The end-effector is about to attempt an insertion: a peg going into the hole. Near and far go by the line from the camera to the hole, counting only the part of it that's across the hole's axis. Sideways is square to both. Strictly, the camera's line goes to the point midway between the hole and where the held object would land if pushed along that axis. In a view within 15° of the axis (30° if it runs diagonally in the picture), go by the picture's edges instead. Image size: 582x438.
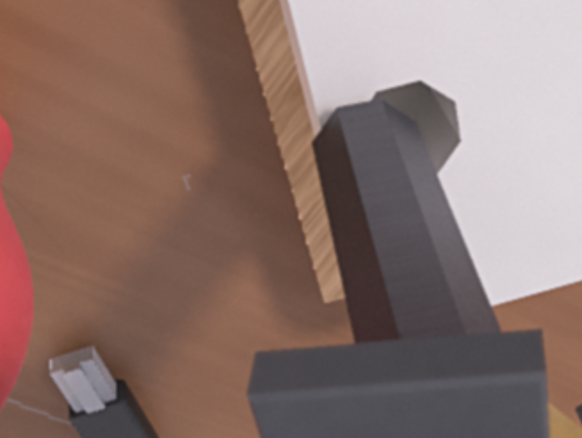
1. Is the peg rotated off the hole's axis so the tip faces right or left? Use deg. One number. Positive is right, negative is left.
3

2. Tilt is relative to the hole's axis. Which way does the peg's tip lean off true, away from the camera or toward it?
Away

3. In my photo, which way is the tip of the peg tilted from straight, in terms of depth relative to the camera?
Away from the camera
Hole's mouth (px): (407, 135)
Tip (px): (367, 152)
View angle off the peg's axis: 26°

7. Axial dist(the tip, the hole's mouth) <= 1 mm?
No
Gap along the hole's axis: 5 mm
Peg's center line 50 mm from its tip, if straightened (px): (426, 285)
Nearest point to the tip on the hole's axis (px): (413, 145)
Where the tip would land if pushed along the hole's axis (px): (362, 141)
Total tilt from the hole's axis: 5°
